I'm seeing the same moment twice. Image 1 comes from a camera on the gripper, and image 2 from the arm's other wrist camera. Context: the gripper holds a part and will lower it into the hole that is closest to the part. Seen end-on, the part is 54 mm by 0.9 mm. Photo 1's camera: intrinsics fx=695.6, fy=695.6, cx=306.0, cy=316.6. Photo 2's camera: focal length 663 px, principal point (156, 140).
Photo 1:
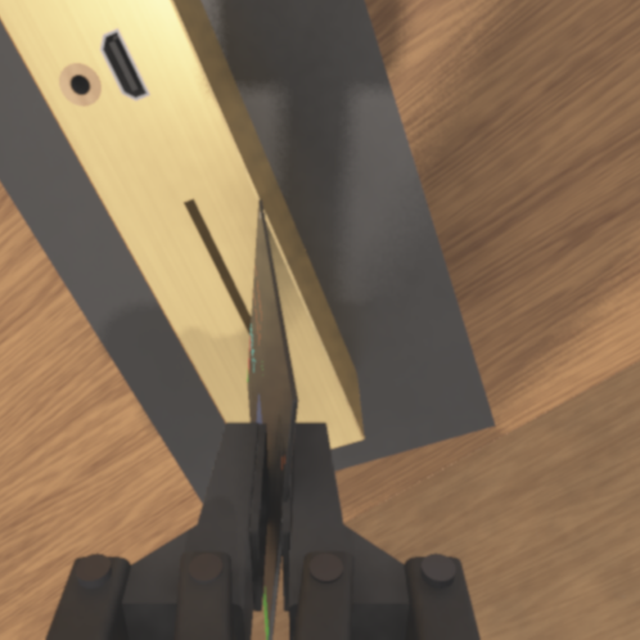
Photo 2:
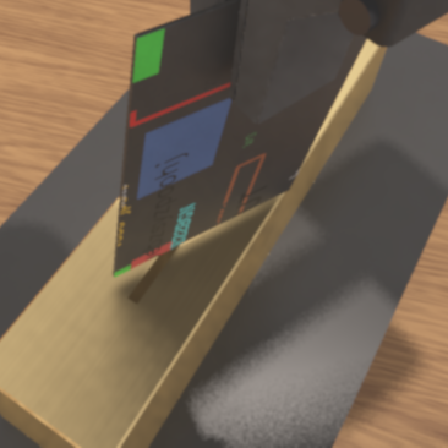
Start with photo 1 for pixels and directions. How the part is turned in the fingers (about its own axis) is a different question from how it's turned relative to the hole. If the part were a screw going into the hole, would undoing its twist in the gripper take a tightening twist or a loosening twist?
It would take a loosening twist of 5.4 degrees.

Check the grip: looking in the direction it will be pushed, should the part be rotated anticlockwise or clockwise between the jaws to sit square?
It should be rotated anticlockwise between the jaws.

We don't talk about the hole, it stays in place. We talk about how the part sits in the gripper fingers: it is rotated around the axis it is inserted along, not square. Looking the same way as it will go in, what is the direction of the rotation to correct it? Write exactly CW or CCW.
CCW

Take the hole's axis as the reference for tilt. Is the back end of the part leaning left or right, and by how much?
Right, 6.2°

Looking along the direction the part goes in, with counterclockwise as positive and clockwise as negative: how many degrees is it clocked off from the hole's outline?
-26.3°

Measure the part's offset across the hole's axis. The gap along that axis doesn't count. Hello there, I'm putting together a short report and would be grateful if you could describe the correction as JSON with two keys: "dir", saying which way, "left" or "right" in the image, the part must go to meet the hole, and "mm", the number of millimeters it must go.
{"dir": "left", "mm": 5.6}

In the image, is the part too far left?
No

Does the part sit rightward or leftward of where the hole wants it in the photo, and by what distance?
Rightward, 5.6 mm

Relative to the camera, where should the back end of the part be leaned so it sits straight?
Away from the camera

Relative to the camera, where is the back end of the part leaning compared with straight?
Toward the camera
